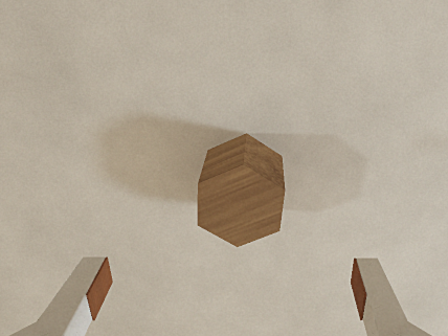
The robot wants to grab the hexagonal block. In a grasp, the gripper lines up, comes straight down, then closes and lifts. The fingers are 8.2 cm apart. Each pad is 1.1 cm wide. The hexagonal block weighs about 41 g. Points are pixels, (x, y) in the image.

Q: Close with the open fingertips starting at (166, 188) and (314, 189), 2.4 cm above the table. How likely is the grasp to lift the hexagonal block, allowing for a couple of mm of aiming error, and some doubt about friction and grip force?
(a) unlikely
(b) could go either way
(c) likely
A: c
